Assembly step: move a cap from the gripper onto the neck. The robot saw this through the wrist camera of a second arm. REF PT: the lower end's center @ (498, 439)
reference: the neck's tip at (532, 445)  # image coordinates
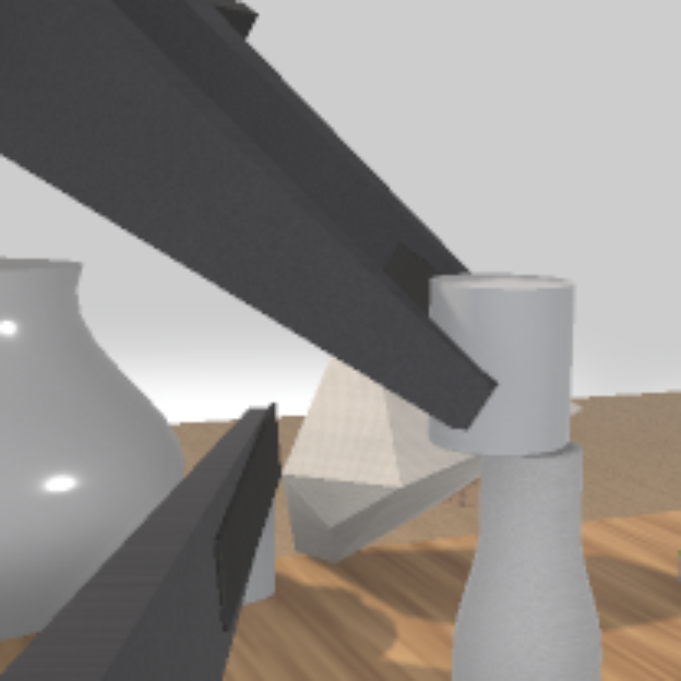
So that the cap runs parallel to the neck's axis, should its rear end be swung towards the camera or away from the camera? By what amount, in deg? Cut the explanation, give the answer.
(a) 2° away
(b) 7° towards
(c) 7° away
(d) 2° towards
a
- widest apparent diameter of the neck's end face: 102 px
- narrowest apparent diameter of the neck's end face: 20 px
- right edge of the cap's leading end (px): (568, 441)
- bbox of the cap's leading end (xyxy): [428, 423, 569, 456]
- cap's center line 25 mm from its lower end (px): (502, 294)
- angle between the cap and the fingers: 57°
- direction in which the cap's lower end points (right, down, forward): [-0.03, 0.98, 0.20]
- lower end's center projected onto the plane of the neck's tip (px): (498, 454)
